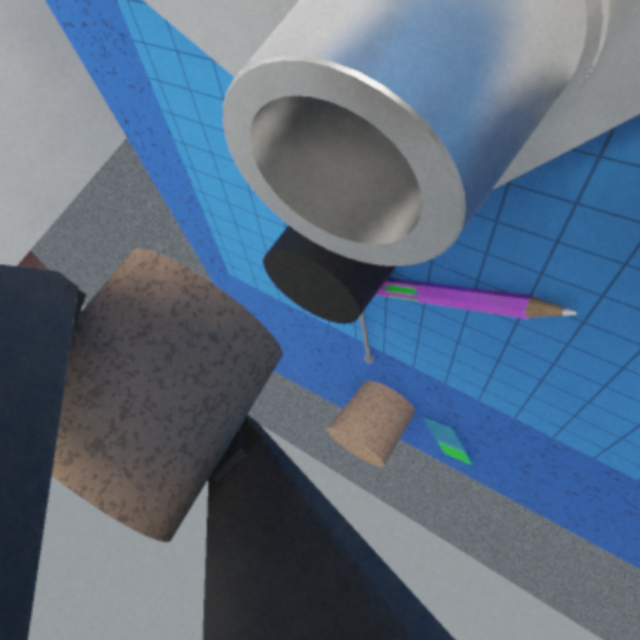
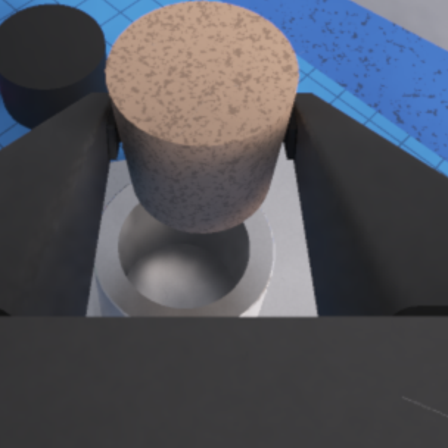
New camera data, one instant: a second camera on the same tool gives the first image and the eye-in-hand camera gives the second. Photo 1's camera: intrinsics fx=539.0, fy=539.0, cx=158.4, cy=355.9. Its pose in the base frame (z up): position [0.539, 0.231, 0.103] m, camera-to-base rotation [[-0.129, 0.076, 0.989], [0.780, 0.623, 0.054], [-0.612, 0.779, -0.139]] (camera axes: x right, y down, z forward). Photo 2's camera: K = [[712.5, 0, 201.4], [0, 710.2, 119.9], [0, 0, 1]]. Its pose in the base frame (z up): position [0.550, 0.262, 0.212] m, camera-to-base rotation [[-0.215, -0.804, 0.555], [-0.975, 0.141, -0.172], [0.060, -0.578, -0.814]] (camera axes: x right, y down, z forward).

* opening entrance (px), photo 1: (328, 177)
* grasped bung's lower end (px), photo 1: (204, 306)
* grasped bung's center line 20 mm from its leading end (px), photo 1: (135, 403)
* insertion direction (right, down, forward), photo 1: [0.61, -0.78, 0.14]
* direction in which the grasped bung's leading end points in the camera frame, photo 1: [0.58, -0.81, 0.09]
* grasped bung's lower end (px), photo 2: (201, 170)
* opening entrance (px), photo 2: (184, 244)
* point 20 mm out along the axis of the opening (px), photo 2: (187, 206)
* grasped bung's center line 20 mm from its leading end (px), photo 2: (201, 115)
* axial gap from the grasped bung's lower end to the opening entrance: 31 mm
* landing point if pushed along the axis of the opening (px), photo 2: (193, 234)
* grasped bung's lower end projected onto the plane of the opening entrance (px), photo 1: (310, 172)

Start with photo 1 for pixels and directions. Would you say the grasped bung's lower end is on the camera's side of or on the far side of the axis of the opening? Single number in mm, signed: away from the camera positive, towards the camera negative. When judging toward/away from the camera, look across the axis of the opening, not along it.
2

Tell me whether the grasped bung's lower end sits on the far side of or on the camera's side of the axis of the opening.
far side

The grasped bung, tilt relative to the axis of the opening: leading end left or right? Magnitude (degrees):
2° left

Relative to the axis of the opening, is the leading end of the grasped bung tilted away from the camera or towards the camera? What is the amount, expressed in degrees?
3° towards

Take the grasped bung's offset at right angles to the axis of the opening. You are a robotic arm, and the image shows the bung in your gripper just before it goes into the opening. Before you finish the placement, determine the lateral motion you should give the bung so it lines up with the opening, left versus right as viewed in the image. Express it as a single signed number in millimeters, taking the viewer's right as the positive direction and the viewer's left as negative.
+3 mm

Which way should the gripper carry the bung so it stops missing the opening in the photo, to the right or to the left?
It should carry it to the right.
